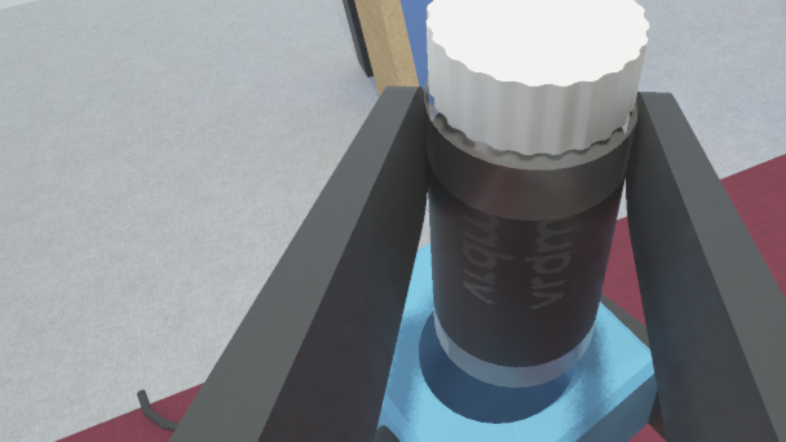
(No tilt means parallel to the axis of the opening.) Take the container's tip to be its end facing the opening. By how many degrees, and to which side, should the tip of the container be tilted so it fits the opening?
1.7° to the right
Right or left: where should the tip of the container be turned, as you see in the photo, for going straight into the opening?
right
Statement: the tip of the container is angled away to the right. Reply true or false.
false
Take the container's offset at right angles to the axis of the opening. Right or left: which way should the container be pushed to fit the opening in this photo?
It should be pushed to the left.
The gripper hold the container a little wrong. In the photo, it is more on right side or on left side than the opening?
Right side
